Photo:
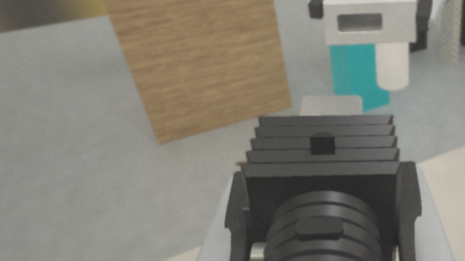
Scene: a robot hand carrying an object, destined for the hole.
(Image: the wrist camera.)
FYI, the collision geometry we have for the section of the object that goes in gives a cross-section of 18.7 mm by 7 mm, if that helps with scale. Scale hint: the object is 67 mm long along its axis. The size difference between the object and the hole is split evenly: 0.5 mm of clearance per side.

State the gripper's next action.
Swing the object's back end 3° to the left and 3° nearer to the camera, pivoting on its tip. Roll it 3° anticlockwise, as seen from its back end. Shift the object 7.0 mm to the right and 12.6 mm nearer to the camera. Then guide it straight in.
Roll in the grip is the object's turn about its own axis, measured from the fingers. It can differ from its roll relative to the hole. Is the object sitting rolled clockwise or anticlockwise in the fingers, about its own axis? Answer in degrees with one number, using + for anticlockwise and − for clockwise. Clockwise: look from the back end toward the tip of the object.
-3
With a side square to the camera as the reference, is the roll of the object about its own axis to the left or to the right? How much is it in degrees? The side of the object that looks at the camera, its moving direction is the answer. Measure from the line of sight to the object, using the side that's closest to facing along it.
5° left
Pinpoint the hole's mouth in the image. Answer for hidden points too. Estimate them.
(359, 23)
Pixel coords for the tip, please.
(332, 104)
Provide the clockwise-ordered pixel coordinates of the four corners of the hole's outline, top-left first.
(336, 14), (382, 13), (382, 31), (337, 32)
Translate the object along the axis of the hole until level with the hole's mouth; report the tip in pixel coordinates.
(341, 48)
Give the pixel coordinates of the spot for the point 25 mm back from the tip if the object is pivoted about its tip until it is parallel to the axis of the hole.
(325, 149)
